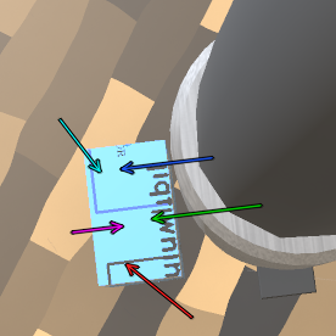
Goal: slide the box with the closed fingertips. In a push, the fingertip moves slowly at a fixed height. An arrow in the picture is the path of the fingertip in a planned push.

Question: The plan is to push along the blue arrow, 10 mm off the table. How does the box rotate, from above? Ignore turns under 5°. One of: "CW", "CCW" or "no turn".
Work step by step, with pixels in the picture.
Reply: The push goes from (212, 157) to (122, 168).
In the picture, it goes mostly left.
The center of mass is at (137, 217). Projected to the push's height, it's at (140, 221).
The push's line passes above the center of mass.
Pushing left, above the center of mass, turns it counterclockwise.
Answer: CCW
